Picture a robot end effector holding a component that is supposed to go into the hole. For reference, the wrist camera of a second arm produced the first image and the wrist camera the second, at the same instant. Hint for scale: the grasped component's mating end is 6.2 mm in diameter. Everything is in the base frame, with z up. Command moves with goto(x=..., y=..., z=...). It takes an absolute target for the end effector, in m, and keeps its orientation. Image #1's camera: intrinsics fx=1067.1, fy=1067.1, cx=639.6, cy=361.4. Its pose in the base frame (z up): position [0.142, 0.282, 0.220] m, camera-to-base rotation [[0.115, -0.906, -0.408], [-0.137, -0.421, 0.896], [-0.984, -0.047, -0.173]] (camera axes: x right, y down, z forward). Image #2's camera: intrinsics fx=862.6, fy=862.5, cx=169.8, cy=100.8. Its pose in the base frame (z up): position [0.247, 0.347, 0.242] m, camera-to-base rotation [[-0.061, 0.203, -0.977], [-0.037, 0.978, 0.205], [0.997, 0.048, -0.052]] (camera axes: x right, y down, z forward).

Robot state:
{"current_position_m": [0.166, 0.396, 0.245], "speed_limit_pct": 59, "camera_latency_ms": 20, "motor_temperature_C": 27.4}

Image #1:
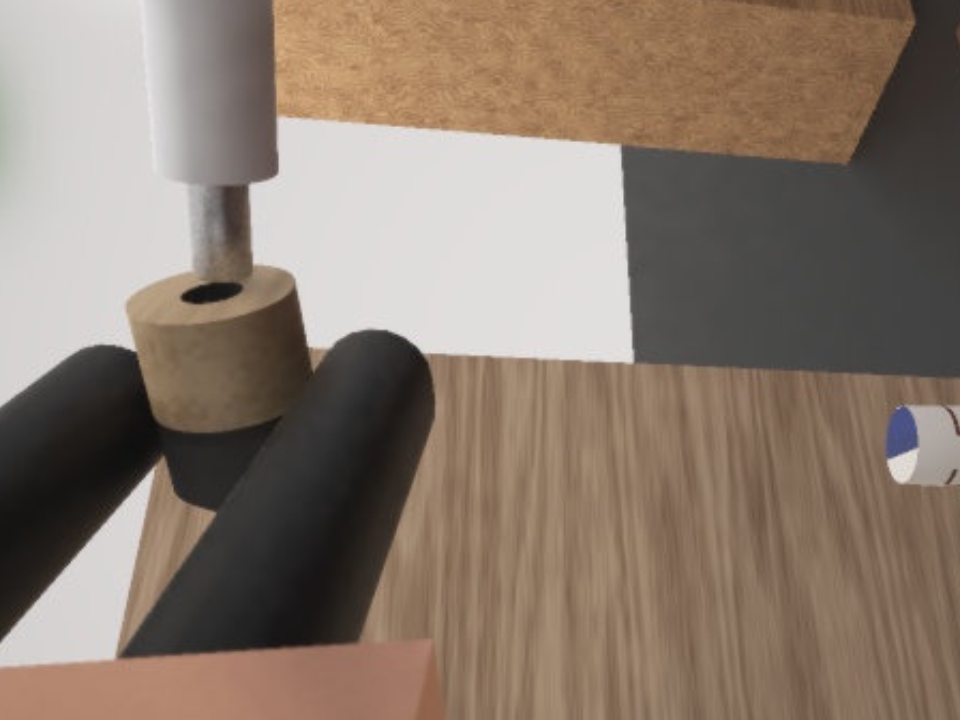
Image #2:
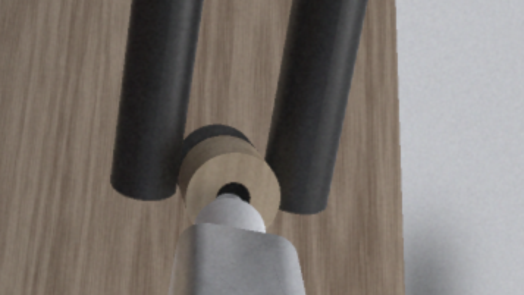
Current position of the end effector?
[0.166, 0.396, 0.245]

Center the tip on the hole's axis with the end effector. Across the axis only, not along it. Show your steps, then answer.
Now at [0.166, 0.396, 0.245]
Move by [0.000, -0.001, 0.001]
x: 0.166 + 0.000 = 0.166
y: 0.396 - 0.001 = 0.395
z: 0.245 + 0.001 = 0.246
=> goto(x=0.166, y=0.395, z=0.246)
